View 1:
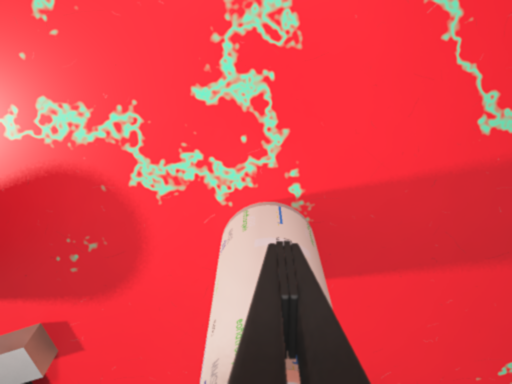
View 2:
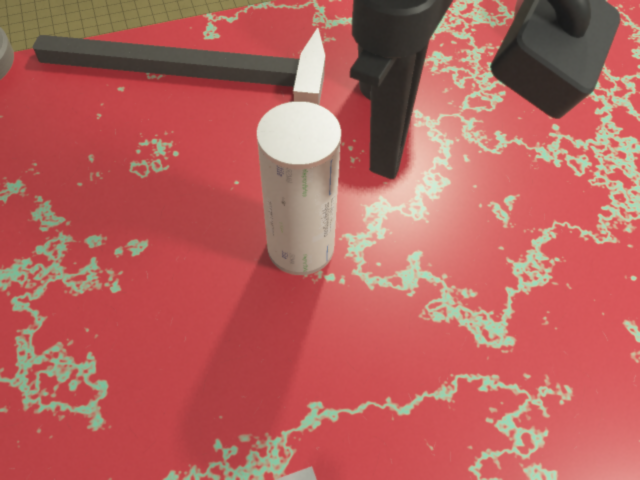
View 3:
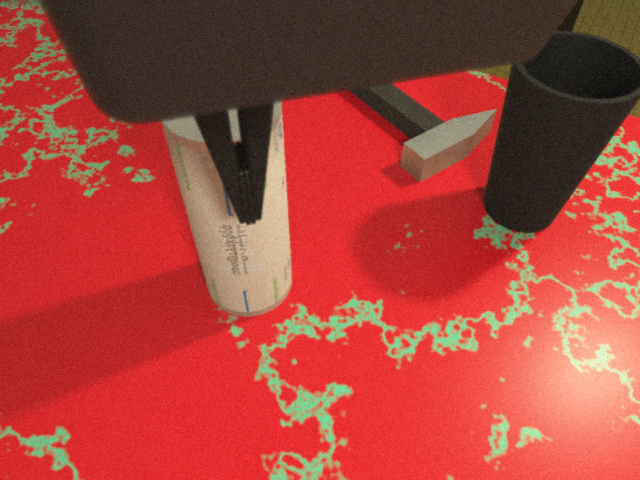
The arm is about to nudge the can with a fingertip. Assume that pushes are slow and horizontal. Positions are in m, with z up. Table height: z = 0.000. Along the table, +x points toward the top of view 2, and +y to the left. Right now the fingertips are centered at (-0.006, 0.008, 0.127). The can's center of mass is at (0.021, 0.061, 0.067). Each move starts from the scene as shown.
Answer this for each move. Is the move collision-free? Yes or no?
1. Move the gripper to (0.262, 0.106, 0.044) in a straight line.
Yes
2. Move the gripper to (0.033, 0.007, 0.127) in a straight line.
Yes
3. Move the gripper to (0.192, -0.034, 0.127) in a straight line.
Yes
